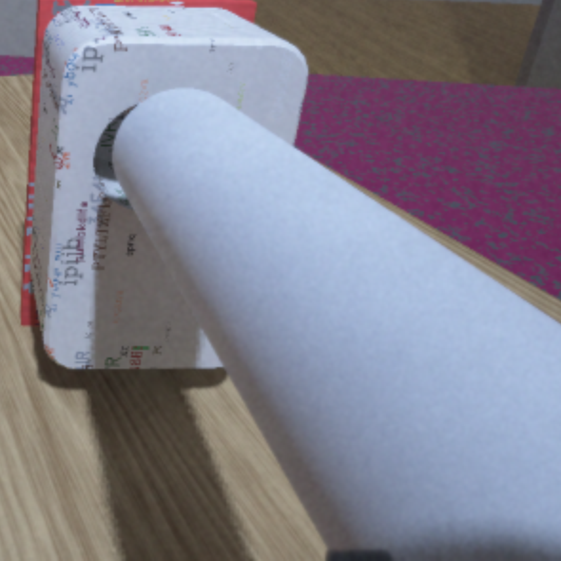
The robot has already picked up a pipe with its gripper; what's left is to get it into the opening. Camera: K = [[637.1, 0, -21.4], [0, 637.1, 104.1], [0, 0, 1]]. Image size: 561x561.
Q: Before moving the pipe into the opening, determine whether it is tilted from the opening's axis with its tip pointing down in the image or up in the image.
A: Down

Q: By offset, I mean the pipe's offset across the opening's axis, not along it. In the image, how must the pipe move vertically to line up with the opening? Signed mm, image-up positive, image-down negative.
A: -7.2 mm

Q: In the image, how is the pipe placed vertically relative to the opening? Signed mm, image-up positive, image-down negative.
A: +7.2 mm

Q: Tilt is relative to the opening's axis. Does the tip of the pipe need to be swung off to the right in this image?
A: No.

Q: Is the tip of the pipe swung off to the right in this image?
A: Yes.
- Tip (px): (179, 153)
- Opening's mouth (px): (155, 157)
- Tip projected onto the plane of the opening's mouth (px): (160, 129)
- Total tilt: 6.1°
